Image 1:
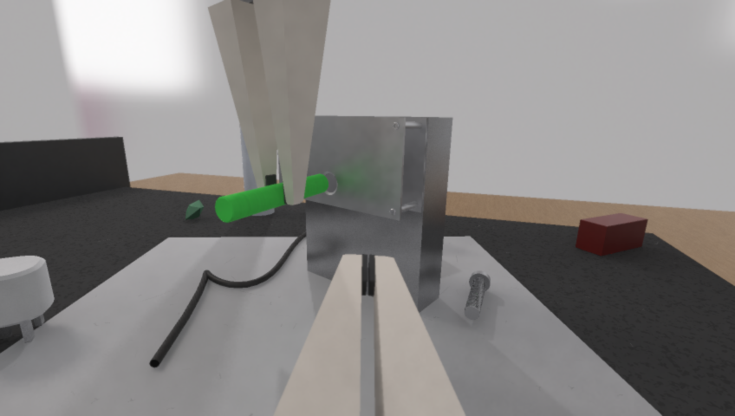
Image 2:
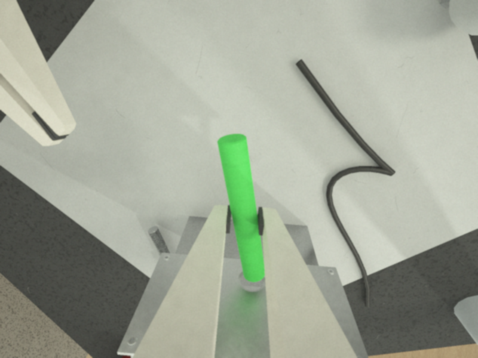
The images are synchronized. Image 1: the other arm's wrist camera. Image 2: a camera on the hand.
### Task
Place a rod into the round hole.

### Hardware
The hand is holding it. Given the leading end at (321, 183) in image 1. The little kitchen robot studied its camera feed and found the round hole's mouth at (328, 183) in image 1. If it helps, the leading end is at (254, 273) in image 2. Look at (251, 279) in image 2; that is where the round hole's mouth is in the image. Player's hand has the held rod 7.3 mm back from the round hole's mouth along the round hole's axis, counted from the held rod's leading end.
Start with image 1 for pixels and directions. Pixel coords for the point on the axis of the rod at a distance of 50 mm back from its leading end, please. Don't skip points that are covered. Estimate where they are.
(278, 194)
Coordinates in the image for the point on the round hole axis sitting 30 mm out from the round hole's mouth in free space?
(299, 188)
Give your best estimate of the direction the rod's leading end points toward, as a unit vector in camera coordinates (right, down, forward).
[0.46, -0.23, 0.86]
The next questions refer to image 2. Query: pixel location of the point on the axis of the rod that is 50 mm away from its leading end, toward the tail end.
(244, 213)
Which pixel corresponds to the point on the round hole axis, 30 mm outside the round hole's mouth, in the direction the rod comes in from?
(255, 247)
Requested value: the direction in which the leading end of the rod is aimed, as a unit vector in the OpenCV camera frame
[0.14, 0.88, 0.46]
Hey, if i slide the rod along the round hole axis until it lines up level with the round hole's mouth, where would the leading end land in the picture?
(253, 281)
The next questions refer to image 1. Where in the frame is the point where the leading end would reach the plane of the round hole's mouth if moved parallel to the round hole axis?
(327, 182)
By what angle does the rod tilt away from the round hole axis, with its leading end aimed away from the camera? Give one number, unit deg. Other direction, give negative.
12
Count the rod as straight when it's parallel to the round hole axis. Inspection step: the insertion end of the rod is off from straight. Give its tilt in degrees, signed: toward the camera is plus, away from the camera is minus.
-12°
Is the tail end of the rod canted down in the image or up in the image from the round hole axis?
Down
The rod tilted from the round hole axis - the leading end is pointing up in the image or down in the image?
Up
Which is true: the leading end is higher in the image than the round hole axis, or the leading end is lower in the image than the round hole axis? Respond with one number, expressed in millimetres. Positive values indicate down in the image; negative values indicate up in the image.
-1
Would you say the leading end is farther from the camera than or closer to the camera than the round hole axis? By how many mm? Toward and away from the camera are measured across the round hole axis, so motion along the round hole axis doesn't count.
Farther, 1 mm
